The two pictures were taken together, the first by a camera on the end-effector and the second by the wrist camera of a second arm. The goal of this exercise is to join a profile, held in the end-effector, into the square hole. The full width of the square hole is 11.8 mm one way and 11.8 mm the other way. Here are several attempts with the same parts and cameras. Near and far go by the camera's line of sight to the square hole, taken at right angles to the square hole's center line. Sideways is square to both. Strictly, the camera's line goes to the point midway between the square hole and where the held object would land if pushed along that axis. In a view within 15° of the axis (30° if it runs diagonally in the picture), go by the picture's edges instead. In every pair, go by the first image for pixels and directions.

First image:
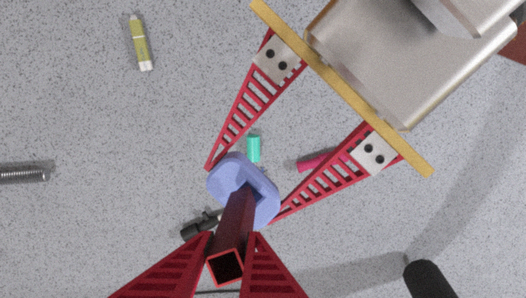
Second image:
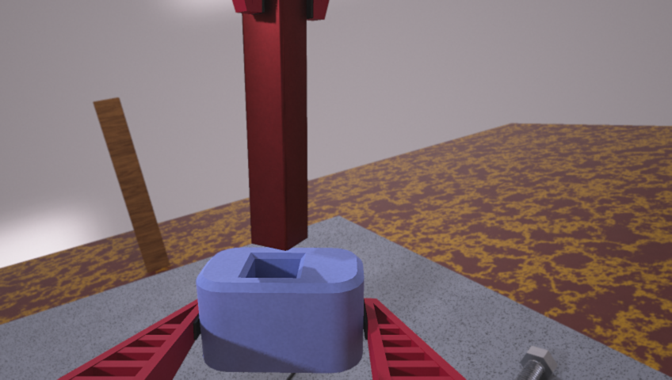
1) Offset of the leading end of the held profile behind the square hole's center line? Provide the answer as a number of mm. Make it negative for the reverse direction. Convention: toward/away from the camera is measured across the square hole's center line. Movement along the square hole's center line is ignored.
-1

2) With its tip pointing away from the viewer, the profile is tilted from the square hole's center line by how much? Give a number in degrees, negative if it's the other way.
0

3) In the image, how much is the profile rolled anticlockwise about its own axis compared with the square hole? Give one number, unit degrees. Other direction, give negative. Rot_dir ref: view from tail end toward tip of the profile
-25
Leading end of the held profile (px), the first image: (243, 198)

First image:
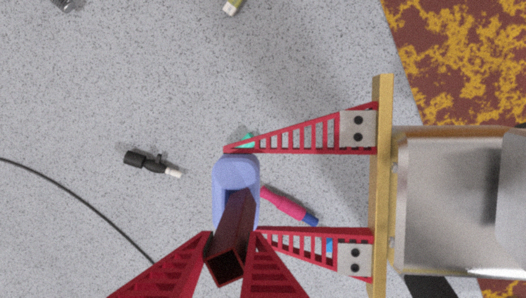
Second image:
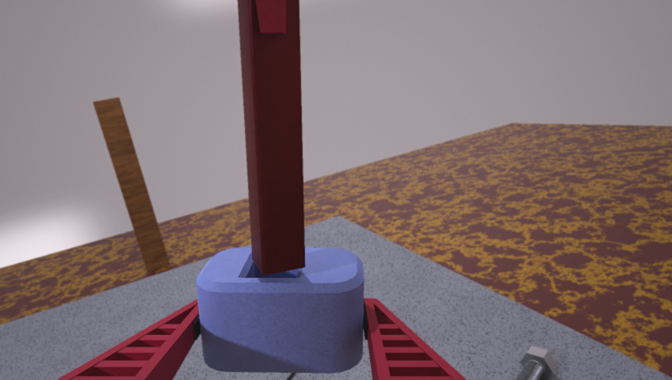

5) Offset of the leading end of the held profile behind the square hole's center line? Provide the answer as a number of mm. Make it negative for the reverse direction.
-3

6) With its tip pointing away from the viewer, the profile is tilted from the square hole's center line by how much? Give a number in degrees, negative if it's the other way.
0

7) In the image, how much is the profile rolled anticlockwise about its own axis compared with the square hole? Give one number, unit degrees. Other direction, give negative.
26
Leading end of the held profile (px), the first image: (243, 200)

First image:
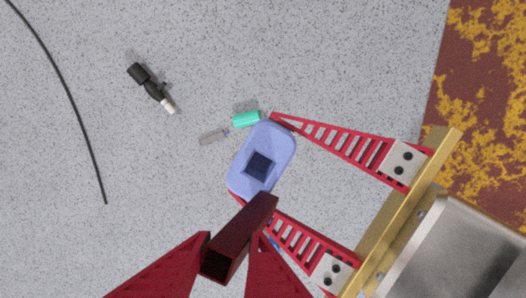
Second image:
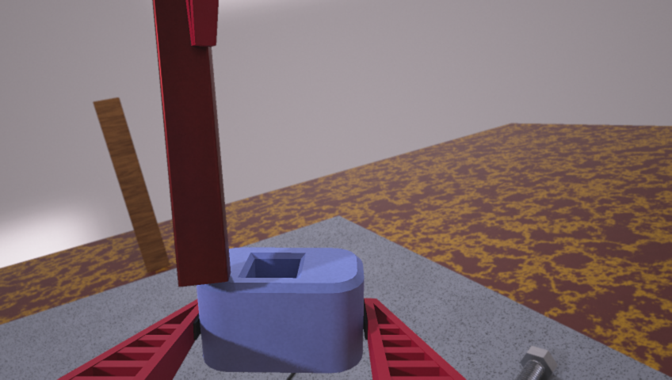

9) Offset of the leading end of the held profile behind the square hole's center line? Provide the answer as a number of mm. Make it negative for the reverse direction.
17

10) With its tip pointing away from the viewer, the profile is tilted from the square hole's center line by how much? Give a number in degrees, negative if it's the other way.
3

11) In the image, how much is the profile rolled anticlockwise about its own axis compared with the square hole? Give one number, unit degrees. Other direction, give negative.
12
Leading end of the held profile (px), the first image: (266, 202)

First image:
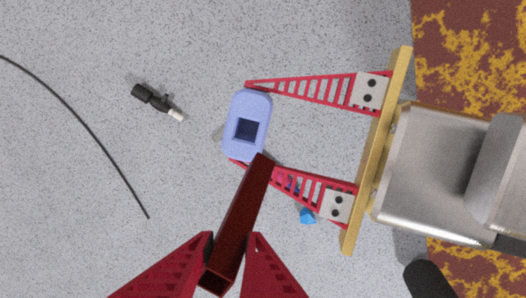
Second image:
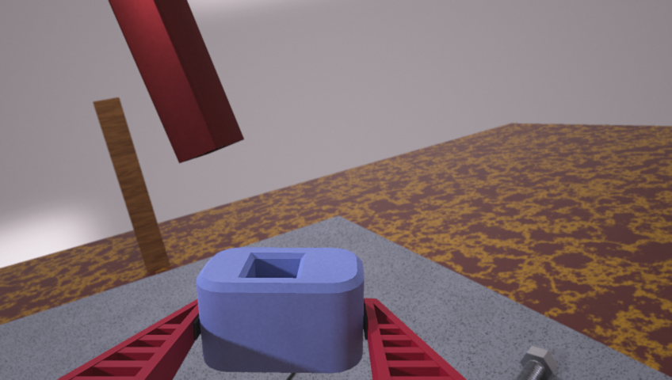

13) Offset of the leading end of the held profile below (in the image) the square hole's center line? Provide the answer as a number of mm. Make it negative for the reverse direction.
12

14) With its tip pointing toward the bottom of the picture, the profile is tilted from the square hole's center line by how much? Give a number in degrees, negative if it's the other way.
-19

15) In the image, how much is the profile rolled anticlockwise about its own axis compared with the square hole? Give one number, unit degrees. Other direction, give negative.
-17
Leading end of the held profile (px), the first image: (261, 164)

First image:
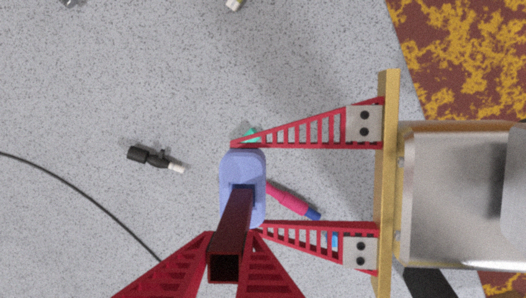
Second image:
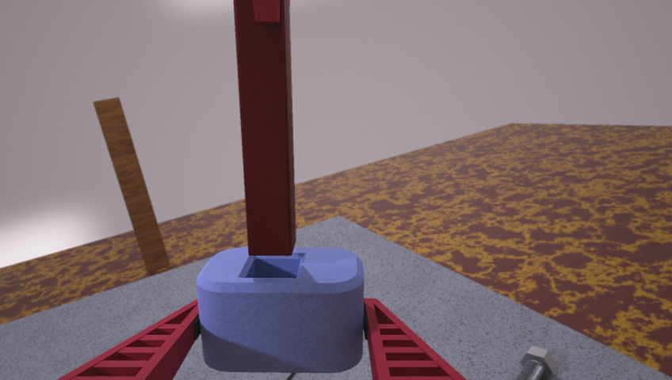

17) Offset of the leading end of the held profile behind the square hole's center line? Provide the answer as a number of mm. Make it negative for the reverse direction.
0

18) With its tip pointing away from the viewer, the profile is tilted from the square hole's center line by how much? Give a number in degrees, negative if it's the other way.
0

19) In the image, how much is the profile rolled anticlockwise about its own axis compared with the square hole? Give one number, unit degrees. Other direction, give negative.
0
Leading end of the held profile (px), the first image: (242, 198)

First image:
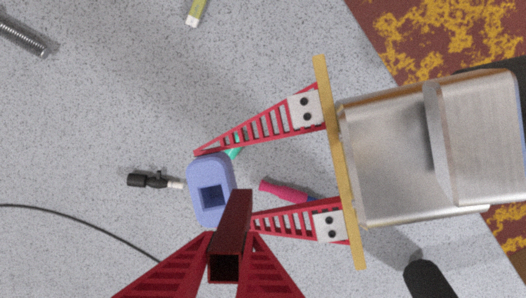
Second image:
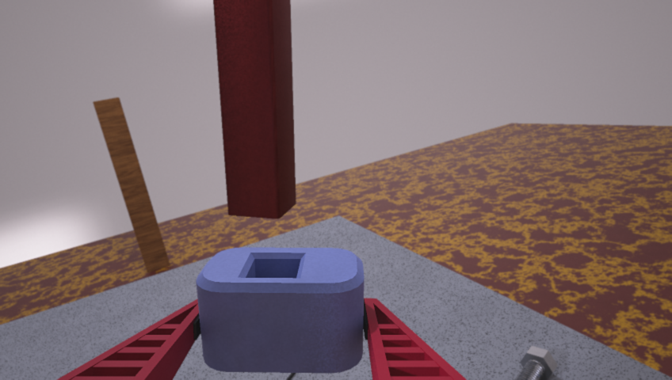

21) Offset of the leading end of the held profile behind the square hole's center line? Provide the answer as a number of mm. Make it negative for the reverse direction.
-12

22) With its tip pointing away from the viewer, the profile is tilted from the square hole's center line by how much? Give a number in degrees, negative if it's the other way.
0

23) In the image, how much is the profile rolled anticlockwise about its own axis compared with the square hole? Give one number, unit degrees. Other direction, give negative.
-12
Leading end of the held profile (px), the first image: (242, 198)
